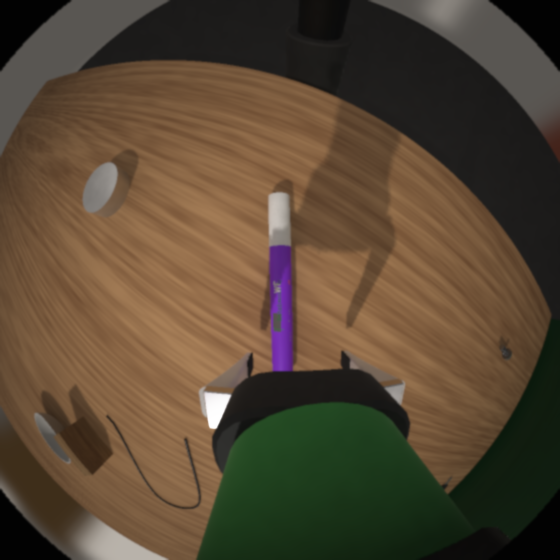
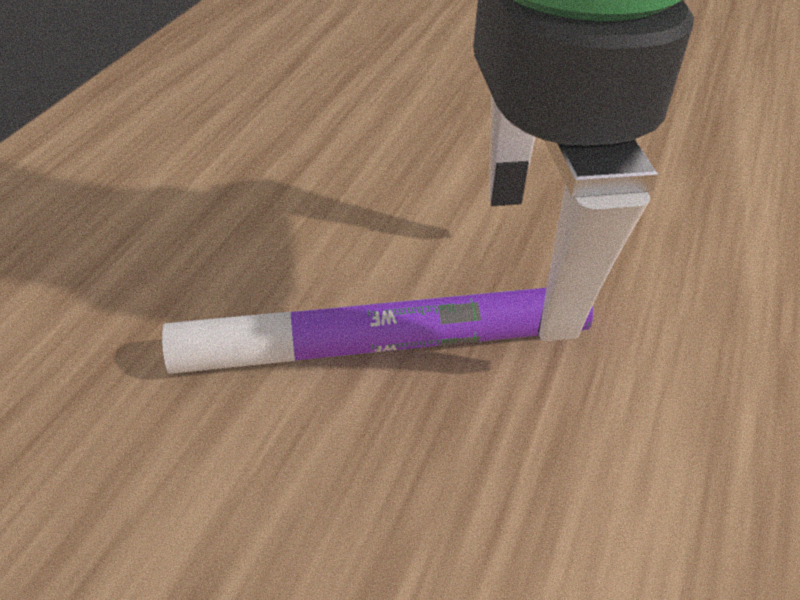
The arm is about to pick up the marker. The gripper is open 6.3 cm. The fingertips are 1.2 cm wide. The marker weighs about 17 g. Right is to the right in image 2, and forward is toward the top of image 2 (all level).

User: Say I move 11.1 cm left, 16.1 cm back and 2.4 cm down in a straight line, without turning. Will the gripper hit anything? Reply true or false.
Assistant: true
